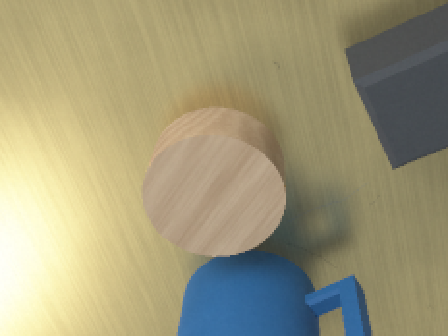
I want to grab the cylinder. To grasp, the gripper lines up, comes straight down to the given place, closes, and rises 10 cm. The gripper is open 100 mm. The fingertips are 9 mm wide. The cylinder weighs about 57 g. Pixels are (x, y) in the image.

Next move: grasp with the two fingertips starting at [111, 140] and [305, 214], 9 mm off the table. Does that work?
Yes.
